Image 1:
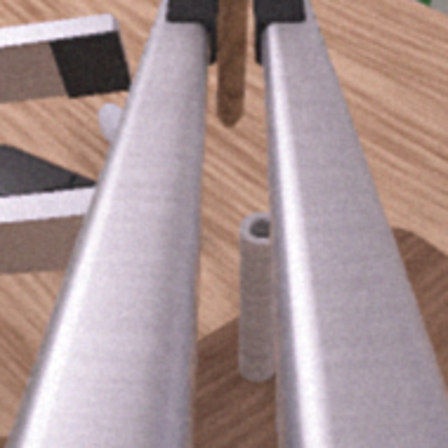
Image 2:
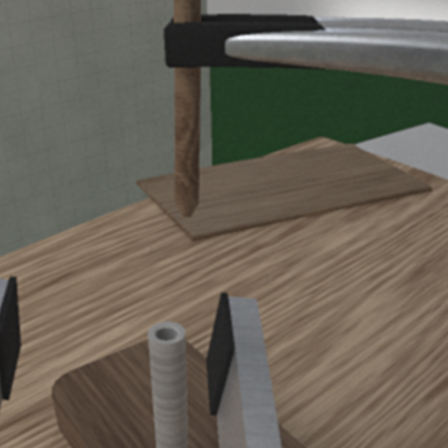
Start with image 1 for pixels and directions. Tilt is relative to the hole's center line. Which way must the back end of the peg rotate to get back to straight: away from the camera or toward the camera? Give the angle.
Away from the camera, 2°
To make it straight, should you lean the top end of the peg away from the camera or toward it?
away
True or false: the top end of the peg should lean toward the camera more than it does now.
False
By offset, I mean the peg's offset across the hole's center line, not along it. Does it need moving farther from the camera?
Yes.
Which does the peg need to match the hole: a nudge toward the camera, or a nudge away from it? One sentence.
It needs a nudge away from the camera.
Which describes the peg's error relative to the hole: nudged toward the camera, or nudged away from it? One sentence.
It's nudged toward the camera.
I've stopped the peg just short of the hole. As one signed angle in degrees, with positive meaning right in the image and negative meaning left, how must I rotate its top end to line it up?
-2°
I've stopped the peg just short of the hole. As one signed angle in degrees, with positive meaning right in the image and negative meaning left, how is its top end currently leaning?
2°
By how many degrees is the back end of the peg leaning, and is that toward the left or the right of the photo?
2°, toward the right.
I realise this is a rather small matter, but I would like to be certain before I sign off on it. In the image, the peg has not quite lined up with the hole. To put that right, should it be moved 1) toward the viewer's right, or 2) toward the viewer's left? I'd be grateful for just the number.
1
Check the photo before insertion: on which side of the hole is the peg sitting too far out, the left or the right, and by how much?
The left, 6.1 mm
